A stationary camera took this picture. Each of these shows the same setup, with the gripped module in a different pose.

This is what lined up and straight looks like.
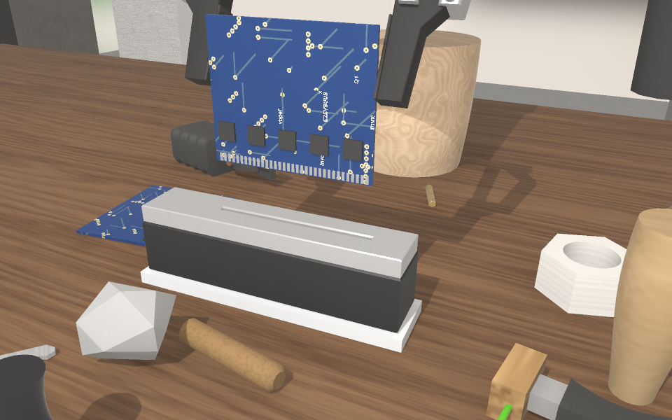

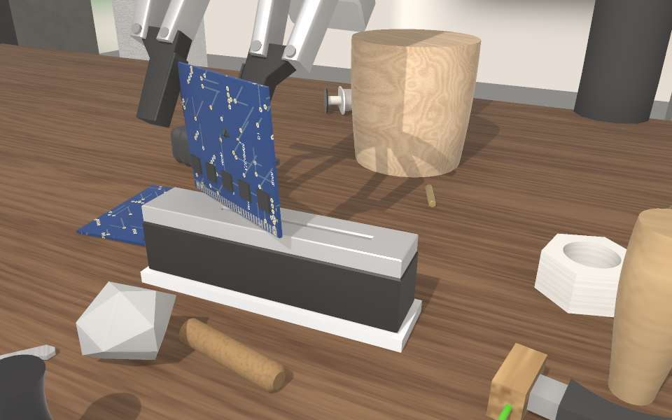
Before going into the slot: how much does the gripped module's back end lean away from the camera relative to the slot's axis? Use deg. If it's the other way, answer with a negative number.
-1
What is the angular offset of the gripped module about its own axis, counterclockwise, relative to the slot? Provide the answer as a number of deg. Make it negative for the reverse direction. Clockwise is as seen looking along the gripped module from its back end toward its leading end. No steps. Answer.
-27
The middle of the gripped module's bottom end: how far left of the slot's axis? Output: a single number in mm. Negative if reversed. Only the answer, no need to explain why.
24.4
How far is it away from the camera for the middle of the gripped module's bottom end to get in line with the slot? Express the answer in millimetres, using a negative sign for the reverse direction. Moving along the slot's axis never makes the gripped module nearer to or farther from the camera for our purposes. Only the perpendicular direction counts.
-10.6
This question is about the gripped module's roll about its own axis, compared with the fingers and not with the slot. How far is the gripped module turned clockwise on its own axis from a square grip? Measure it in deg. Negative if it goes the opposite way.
27
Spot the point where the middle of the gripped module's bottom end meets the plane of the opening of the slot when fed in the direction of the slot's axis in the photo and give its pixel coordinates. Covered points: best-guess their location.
(234, 214)
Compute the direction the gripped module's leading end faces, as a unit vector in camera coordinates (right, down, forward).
[0.04, 0.90, 0.44]

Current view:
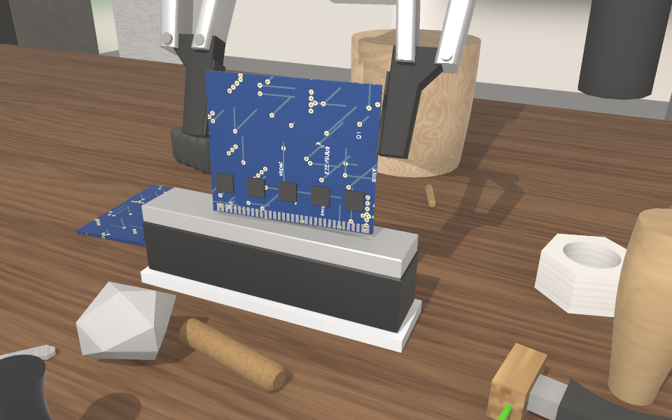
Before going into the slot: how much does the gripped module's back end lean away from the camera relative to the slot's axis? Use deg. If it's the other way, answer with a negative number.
2
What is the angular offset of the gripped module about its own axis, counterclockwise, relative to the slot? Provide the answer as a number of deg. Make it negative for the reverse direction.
6
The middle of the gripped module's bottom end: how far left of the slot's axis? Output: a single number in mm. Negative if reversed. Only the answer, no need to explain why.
0.7
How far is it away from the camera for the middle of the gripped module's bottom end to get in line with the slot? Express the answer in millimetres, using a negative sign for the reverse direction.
4.1
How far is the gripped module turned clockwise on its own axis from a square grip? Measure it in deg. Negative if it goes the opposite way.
0
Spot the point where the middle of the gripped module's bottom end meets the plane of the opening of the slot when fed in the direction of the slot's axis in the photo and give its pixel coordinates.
(290, 226)
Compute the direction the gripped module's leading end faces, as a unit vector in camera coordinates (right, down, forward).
[-0.03, 0.92, 0.39]

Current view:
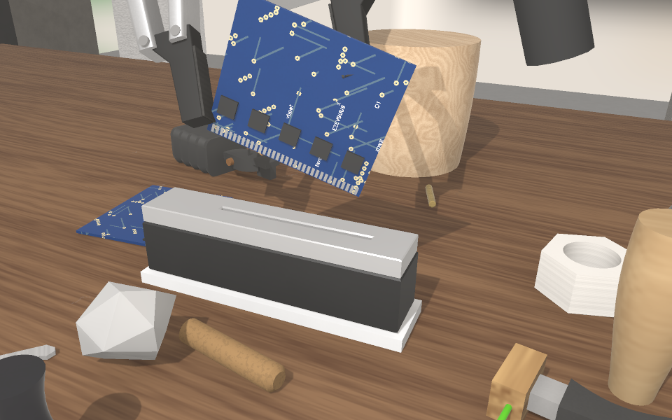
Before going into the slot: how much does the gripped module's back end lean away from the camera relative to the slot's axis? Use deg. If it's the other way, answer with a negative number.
-10
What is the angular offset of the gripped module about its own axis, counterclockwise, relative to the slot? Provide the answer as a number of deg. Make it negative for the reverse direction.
9
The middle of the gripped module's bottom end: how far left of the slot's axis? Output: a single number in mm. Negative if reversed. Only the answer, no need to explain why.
3.3
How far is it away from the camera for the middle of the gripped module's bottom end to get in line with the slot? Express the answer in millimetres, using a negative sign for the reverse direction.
-8.9
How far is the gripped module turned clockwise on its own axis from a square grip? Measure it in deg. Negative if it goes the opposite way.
9
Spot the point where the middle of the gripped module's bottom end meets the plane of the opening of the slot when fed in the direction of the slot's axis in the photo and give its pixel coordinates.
(284, 213)
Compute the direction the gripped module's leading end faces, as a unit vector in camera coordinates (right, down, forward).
[-0.33, 0.79, 0.52]
